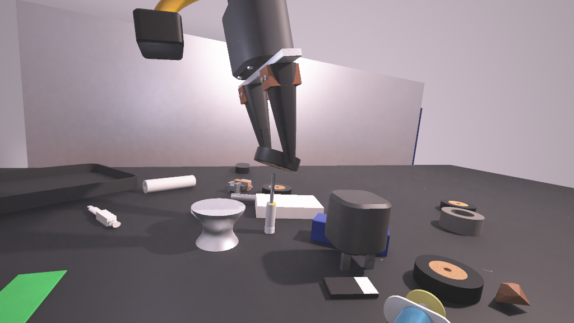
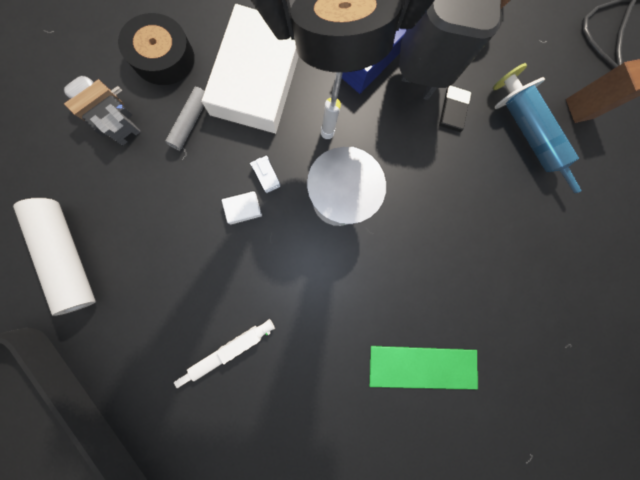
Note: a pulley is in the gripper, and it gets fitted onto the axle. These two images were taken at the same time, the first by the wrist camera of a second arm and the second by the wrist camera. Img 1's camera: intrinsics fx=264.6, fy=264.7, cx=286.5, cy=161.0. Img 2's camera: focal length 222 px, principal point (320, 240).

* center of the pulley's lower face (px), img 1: (275, 166)
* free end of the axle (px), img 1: (273, 173)
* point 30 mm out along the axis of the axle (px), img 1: (275, 142)
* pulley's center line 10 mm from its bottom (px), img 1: (278, 156)
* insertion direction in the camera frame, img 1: [-0.08, 0.98, 0.16]
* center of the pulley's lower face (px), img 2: (343, 43)
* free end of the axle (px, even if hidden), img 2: (341, 60)
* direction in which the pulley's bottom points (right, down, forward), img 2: [0.07, 0.40, 0.92]
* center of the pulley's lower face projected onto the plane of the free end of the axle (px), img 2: (341, 58)
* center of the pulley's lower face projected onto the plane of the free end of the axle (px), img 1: (274, 173)

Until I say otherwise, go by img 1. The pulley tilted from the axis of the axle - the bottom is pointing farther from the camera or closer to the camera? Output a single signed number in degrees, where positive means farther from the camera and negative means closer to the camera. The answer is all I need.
-14

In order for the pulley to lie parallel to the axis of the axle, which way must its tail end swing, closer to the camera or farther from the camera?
closer

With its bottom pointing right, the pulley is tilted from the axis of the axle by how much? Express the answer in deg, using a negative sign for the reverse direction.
-13

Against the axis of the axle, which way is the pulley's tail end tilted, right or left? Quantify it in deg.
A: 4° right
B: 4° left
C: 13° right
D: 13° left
C

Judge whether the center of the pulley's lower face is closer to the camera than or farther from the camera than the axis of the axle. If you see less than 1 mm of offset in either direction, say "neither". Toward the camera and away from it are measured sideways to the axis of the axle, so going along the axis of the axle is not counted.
neither

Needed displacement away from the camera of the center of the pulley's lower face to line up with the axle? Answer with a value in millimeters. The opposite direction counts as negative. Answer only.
-0.5

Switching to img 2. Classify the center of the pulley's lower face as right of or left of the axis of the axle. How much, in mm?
left, 0.3 mm
